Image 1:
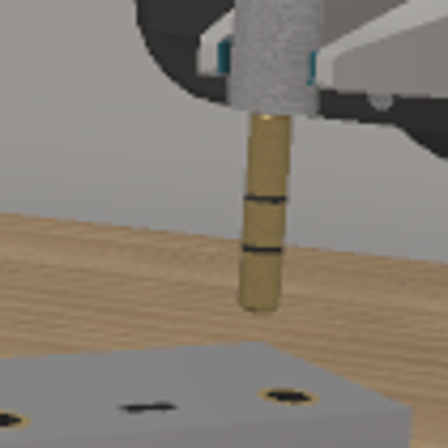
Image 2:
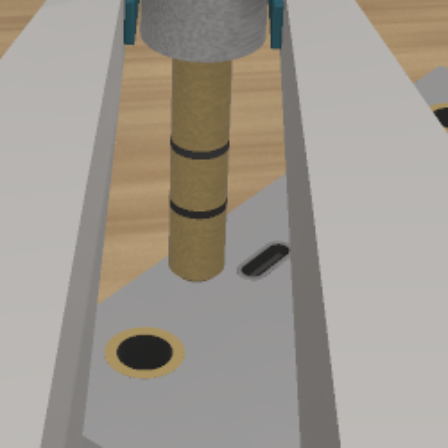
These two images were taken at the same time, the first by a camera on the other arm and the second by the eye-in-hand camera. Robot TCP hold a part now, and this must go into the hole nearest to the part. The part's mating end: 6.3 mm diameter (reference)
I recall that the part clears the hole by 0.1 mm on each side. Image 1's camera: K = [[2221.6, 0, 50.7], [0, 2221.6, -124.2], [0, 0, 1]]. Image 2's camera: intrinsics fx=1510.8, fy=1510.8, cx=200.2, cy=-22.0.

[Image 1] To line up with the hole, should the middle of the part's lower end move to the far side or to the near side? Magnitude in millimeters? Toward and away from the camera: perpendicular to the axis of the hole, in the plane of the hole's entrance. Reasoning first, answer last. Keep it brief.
Image 1: bottom at (258, 310), hole at (288, 396)
Image 2: bottom at (196, 270), hole at (144, 352)
Let g be the gap along the axis, d the offset away from image 1's camera, and s the offset to the right in image 1
s ≈ -5.4 mm
In image 1 it looks 12.0 mm out along the axis: 0.97 g + 0.25 d = 12.0
In image 2 it looks 9.0 mm out along the axis: 0.78 g - 0.6 d - 0.17 s = 9.0
Solving: g = 11.9 mm, d = 2.0 mm
=> 2.0 mm to the near side
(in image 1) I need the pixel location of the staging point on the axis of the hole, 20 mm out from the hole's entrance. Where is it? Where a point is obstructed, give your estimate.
(297, 261)
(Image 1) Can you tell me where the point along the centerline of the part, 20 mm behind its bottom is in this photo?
(267, 176)
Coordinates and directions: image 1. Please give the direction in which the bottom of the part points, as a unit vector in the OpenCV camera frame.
[-0.07, 1.00, 0.03]
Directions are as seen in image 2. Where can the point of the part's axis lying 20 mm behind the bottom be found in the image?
(200, 116)
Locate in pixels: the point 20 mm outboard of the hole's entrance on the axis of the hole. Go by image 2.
(146, 206)
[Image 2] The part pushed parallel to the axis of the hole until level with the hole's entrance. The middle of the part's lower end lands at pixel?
(193, 355)
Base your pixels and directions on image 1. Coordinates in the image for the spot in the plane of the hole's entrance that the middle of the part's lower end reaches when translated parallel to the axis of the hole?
(252, 389)
